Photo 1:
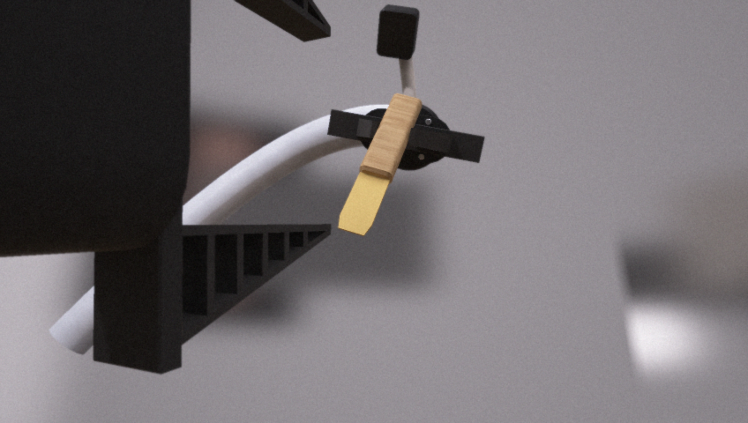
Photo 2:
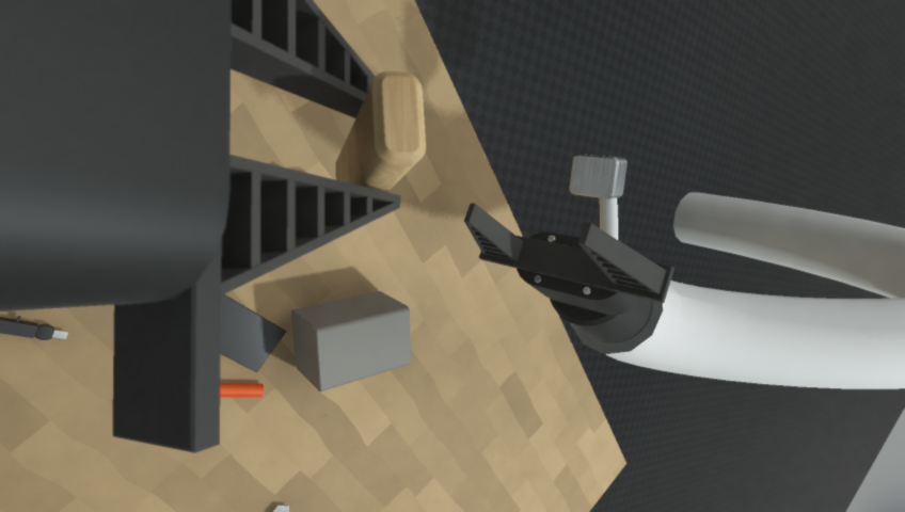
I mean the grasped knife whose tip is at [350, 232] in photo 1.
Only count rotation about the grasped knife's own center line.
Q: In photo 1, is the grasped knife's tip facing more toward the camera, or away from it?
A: Toward

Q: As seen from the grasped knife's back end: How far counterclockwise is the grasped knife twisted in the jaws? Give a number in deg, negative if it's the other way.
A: 2
